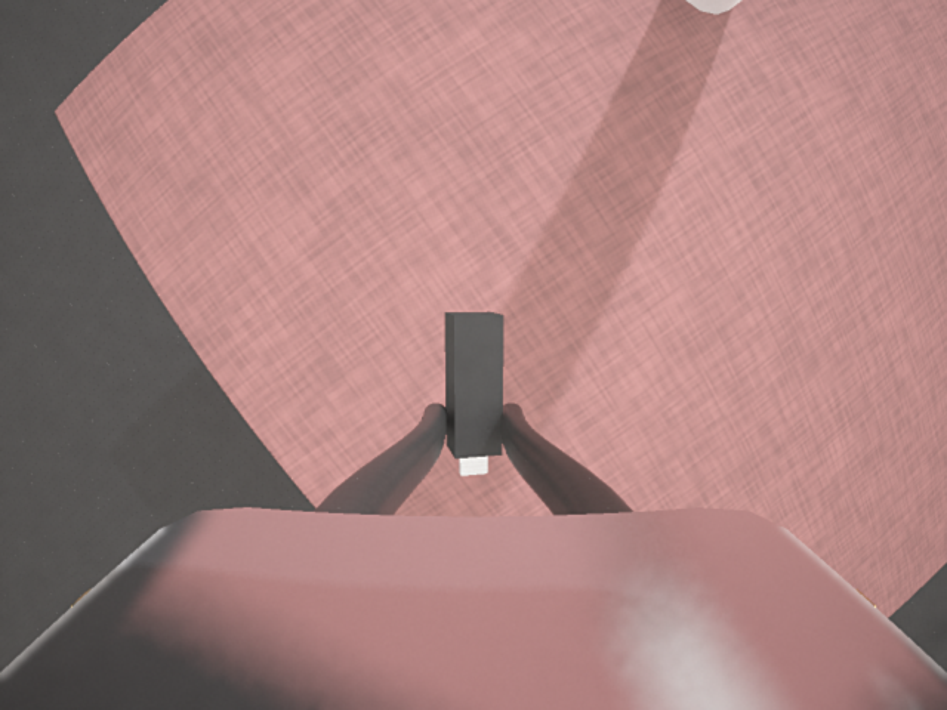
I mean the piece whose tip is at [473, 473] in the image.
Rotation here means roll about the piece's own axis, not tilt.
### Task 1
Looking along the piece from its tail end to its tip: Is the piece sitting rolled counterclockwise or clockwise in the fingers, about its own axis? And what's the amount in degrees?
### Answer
14° counterclockwise

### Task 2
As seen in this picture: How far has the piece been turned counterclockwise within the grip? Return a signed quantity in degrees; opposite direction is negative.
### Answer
14

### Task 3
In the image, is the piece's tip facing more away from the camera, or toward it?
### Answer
Away
